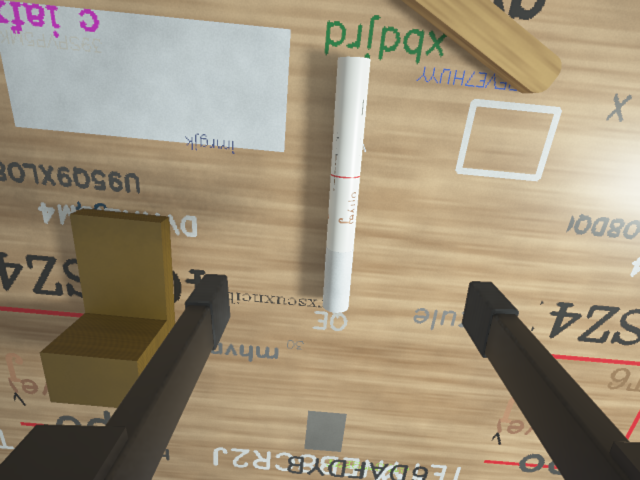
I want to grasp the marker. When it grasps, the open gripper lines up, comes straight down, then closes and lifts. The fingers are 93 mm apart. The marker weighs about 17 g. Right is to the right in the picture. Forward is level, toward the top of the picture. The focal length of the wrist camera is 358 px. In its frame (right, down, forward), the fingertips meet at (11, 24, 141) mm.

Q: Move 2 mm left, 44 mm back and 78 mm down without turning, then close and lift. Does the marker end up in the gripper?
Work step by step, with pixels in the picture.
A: Open fingertips: (263, 295) and (408, 299)
Their height above the table: 2 mm
Way in: clear.
The fingers overlap it by 14 mm from their tips.
Width at the pads: 16 mm
Once gripped, the pads press on it head-on.
Weight: about 17 g
Center of mass: (343, 198), 66 mm horizontally from the middle of where it's gripped
The pads can hold that.
Answer: Yes

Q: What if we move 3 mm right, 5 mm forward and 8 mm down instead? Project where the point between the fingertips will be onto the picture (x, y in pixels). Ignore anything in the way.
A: (352, 279)

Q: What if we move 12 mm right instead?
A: (377, 300)
